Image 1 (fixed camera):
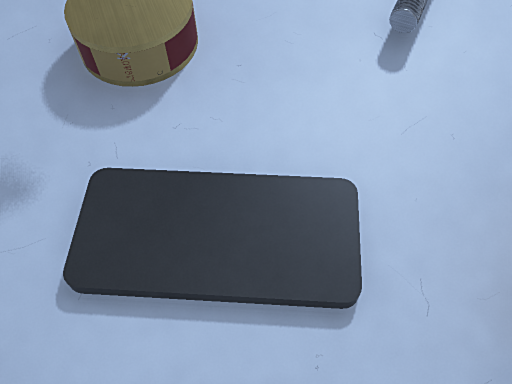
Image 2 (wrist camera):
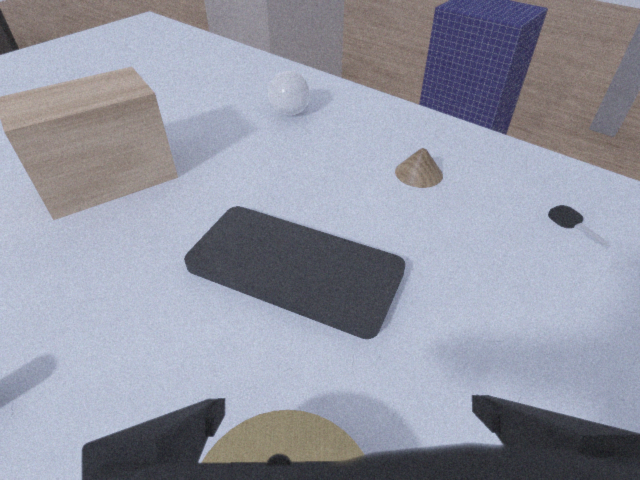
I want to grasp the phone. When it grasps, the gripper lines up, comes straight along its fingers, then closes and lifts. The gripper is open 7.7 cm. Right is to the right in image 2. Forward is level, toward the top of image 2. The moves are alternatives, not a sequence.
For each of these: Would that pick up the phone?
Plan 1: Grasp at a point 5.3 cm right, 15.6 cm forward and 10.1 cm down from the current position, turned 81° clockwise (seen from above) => No
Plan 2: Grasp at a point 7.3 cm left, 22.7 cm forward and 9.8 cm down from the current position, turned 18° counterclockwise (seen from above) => No
